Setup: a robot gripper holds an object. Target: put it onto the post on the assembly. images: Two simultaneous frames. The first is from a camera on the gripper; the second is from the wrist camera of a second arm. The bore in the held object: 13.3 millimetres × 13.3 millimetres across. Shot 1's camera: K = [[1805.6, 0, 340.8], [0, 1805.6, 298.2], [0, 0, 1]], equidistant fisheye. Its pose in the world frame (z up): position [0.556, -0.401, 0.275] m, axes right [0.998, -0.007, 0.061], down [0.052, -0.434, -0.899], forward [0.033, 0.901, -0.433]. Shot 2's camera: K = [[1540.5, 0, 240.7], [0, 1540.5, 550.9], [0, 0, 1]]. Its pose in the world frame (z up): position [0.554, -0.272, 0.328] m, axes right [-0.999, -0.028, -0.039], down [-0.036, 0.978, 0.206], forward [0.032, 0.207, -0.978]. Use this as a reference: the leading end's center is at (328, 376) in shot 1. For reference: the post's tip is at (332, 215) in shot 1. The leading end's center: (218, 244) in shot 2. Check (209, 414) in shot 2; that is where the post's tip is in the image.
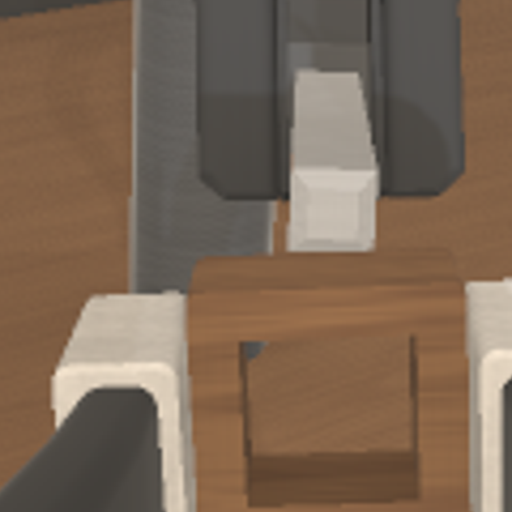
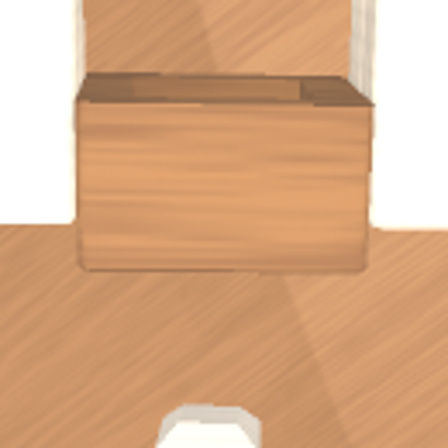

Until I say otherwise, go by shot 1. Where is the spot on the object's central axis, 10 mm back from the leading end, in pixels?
(330, 415)
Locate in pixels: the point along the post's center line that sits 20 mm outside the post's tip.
(336, 272)
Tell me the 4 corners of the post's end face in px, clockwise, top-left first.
(308, 189), (359, 192), (356, 241), (306, 238)
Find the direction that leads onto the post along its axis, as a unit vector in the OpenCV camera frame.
[-0.02, -0.26, 0.97]
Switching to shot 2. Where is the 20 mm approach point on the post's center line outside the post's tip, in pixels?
(213, 138)
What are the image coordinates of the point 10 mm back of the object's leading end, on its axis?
(219, 112)
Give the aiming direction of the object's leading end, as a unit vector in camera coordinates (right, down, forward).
[-0.02, 0.92, 0.39]
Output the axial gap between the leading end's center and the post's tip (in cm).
1.0 cm
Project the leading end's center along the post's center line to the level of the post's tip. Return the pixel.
(216, 372)
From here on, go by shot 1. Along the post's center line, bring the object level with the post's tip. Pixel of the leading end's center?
(327, 340)
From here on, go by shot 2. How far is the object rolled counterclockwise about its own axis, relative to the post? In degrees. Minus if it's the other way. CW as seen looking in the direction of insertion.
5
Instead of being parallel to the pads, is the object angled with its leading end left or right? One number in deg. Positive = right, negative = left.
0
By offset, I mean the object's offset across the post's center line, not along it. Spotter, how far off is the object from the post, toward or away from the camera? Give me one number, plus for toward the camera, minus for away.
-11 mm
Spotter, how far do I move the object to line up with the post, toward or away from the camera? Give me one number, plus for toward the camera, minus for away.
+11 mm
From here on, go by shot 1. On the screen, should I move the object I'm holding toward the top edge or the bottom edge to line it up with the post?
top
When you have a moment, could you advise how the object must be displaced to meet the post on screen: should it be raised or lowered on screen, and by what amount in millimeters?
Raised, 11 mm
